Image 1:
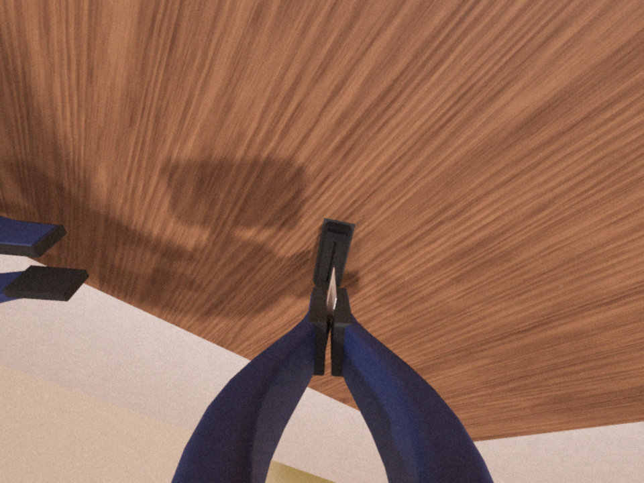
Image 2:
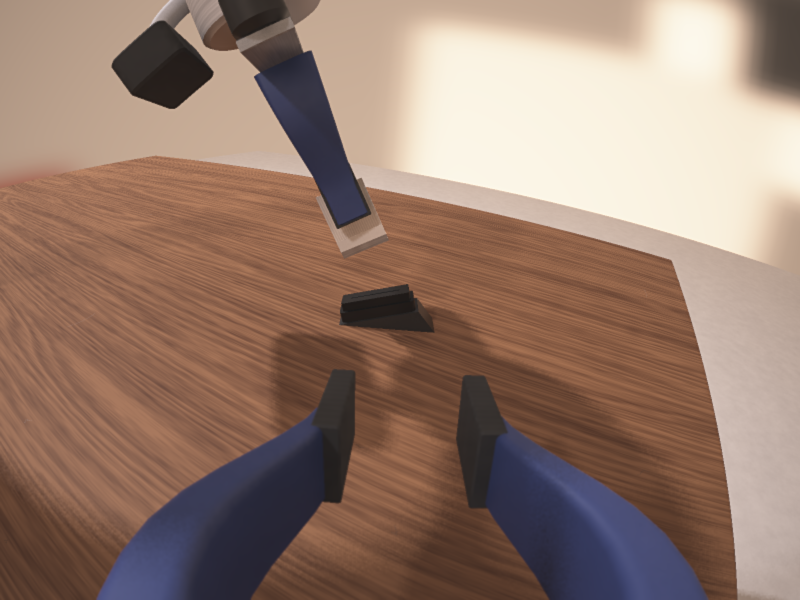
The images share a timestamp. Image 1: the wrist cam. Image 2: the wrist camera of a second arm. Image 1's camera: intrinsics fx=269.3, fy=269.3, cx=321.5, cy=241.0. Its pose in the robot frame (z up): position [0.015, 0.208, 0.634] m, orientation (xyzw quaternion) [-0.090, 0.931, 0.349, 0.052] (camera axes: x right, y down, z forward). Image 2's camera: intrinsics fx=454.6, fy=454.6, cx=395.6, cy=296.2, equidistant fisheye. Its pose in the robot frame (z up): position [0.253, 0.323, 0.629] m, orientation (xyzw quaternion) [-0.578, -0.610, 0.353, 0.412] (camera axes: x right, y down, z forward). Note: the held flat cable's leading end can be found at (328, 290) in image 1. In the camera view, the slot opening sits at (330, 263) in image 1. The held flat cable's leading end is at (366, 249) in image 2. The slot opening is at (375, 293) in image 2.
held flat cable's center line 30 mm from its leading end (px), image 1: (329, 320)
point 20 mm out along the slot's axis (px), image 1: (327, 281)
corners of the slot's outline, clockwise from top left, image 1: (334, 242), (336, 242), (327, 282), (325, 282)
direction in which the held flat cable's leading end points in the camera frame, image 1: [0.02, -0.23, 0.97]
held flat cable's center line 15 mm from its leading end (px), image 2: (355, 225)
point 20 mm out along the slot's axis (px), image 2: (368, 261)
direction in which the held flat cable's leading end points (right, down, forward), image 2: [0.39, 0.86, 0.33]
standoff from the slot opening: 26.9 mm
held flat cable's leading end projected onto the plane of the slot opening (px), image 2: (375, 292)
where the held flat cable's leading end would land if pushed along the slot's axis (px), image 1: (333, 264)
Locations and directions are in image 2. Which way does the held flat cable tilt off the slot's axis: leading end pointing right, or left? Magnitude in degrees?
right, 12 degrees
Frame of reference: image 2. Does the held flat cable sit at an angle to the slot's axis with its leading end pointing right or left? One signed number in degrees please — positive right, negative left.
12
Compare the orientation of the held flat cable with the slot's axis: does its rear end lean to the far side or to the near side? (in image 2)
far side
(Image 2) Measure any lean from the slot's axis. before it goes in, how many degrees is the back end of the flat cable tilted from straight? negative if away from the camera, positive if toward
-5°
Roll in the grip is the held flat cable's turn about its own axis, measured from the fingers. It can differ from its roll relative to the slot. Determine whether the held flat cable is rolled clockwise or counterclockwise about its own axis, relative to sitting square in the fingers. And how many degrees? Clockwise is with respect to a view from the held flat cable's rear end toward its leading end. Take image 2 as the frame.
clockwise, 8 degrees
